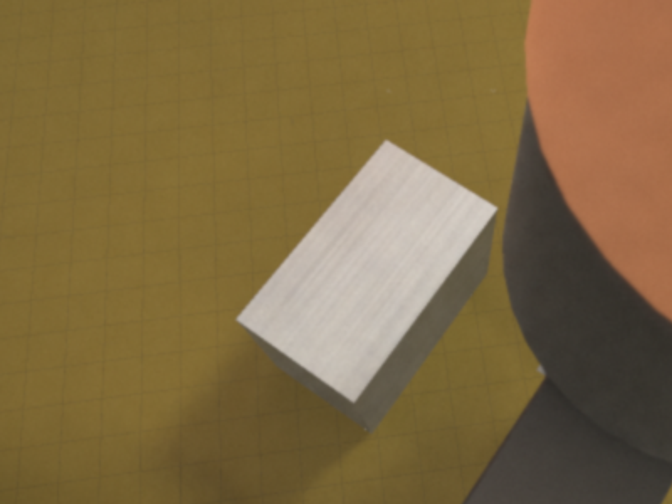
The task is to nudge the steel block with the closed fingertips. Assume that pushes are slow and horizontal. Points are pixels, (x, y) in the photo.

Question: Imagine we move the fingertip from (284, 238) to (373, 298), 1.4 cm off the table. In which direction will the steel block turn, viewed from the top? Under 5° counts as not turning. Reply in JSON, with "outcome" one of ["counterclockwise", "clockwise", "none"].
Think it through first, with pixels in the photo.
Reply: In the photo, it goes mostly right.
The center of mass is at (378, 293). Projected to the push's height, it's at (381, 303).
The push's line passes through the center of mass.
Pushing right, through the center of mass, slides it with almost no turn.
Answer: {"outcome": "none"}
